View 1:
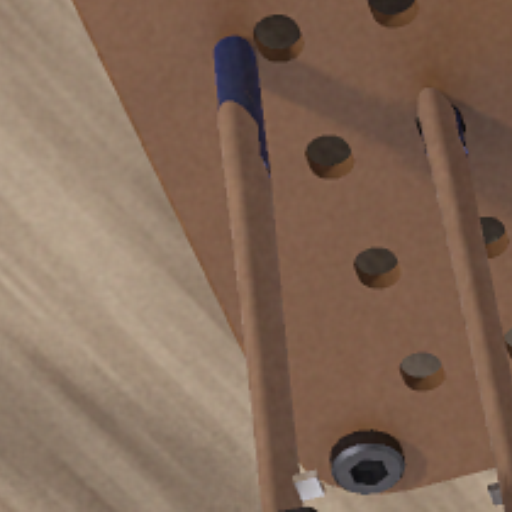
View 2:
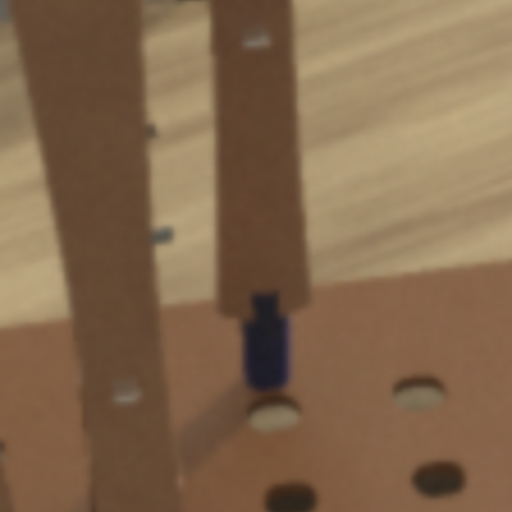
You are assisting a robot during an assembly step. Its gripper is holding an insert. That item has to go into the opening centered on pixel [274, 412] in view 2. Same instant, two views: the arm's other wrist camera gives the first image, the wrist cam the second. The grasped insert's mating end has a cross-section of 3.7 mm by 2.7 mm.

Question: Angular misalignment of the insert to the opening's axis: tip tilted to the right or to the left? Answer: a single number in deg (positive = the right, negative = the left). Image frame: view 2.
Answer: 0
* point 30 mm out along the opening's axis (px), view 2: x=263, y=152
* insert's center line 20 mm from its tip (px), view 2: x=260, y=210
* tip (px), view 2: x=267, y=377
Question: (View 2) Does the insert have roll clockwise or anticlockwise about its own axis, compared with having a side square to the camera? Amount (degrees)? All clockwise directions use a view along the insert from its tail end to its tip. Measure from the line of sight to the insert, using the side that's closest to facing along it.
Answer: Unclear from this view: probably between 14 degrees clockwise and 14 degrees anticlockwise. A closer look or another angle would help.
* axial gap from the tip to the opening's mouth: 0 mm
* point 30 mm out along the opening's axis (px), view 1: x=319, y=354
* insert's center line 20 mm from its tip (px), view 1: x=256, y=255
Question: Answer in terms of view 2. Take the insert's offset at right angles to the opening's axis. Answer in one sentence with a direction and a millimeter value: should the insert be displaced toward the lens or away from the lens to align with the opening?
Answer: It should be displaced 3 mm toward the lens.
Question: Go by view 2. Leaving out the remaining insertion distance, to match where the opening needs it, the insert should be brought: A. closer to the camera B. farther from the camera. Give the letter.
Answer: A
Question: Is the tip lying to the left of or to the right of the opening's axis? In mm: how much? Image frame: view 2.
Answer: 0 mm
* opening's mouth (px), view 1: x=278, y=38
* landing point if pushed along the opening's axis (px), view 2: x=267, y=379
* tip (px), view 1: x=235, y=55
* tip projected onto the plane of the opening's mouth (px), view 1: x=234, y=52
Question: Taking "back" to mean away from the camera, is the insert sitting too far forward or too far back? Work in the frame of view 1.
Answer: too far back
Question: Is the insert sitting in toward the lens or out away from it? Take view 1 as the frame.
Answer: out
